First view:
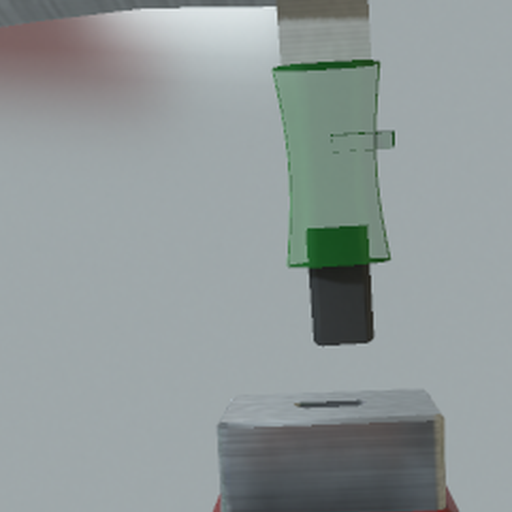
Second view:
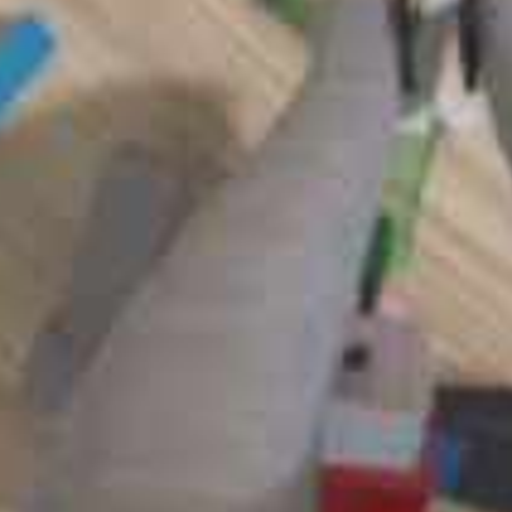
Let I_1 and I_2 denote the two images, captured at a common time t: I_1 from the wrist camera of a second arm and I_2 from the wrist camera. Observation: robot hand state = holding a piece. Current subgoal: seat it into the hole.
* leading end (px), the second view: (365, 305)
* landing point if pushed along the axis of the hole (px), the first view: (346, 403)
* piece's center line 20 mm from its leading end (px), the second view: (404, 141)
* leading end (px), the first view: (344, 343)
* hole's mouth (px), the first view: (330, 404)

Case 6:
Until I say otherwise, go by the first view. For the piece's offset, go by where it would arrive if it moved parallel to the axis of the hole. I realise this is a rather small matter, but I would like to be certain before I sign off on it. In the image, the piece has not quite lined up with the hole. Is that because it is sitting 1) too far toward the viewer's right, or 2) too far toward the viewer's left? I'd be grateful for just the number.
1
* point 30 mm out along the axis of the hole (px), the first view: (316, 48)
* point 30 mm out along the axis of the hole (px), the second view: (399, 101)
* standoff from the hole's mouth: 5 mm

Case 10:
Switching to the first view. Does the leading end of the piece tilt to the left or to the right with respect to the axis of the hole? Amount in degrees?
2° right

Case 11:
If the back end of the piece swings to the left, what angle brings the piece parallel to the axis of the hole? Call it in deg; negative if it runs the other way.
-2
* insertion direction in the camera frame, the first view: [0.03, 0.98, 0.17]
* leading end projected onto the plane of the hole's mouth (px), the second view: (358, 347)
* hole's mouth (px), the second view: (357, 354)

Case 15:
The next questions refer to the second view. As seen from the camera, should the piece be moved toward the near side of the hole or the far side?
near

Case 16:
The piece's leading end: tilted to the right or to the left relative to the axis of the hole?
left

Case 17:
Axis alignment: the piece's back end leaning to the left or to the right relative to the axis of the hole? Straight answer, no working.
right

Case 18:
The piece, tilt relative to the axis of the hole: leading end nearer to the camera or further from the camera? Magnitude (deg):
2° further
